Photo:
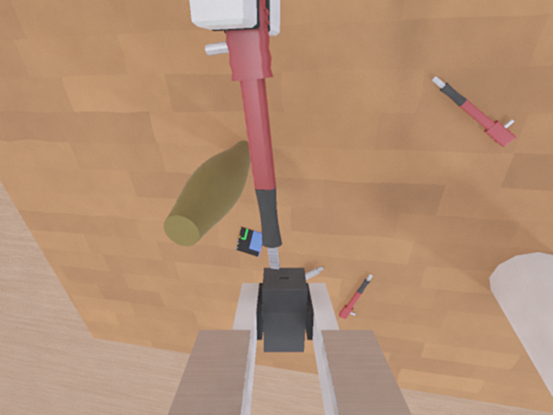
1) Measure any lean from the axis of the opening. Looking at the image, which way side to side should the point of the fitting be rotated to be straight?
Left
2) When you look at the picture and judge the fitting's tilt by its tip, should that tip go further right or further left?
The tip should go further left.
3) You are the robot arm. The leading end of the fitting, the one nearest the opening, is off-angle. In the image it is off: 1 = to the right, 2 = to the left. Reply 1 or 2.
1
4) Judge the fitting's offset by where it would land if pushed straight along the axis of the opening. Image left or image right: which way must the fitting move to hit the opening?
Image right
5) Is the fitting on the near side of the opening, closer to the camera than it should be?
Yes
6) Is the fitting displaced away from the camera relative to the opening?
No
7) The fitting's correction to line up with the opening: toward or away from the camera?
Away
